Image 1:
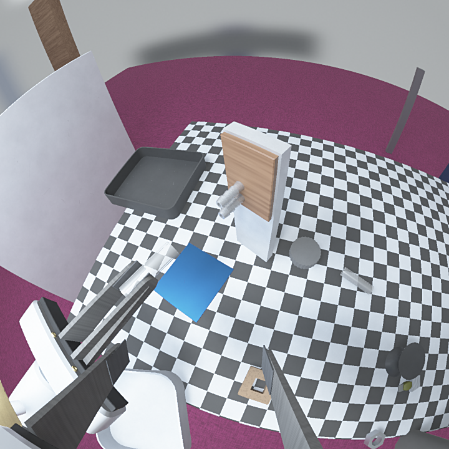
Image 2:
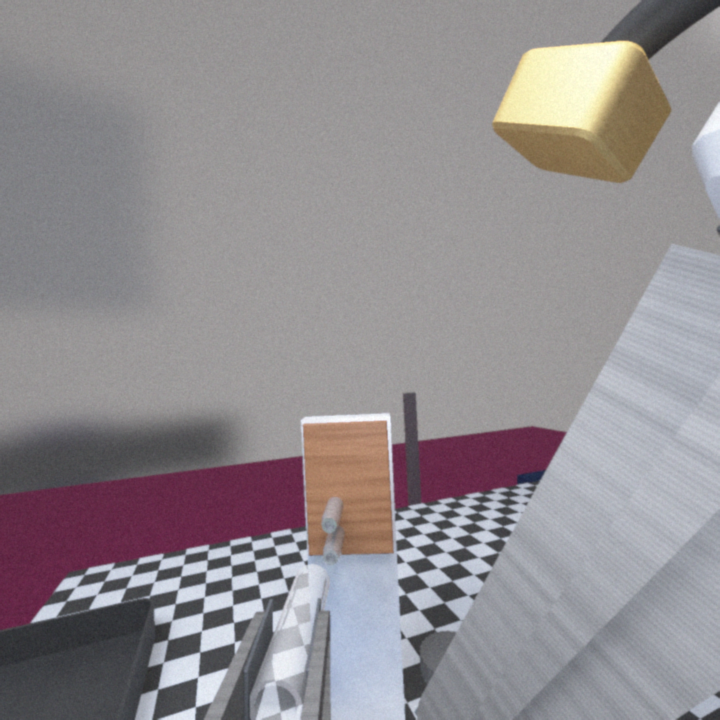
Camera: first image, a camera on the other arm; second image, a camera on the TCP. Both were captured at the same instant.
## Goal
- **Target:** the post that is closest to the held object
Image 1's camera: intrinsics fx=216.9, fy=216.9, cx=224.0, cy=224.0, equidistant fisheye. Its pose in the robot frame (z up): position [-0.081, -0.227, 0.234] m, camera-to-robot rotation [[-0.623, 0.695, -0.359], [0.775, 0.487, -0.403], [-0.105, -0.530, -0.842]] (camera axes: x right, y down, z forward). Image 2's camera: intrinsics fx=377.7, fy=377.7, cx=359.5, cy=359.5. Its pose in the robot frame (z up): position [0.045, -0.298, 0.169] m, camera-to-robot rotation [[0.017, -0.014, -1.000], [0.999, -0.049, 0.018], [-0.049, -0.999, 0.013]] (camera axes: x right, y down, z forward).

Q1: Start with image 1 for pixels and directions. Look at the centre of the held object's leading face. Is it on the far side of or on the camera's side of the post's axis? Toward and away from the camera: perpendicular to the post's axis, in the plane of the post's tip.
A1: Camera's side
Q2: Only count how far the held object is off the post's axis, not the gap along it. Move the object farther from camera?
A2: Yes
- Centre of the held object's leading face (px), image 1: [173, 247]
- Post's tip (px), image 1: [219, 204]
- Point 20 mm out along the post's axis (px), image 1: [202, 219]
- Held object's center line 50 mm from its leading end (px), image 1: [128, 290]
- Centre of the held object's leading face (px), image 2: [312, 581]
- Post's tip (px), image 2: [329, 525]
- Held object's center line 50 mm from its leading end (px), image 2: [279, 693]
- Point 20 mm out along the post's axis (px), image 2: [323, 543]
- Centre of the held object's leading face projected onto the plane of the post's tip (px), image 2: [330, 522]
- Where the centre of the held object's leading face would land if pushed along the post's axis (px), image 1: [219, 204]
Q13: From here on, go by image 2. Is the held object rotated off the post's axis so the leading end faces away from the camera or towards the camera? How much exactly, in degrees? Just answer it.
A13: 0 degrees
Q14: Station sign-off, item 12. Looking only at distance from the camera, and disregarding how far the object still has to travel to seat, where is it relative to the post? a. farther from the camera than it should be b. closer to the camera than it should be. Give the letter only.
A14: b
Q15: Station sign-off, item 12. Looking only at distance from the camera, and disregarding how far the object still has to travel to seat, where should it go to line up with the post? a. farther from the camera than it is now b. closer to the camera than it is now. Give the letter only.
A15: a
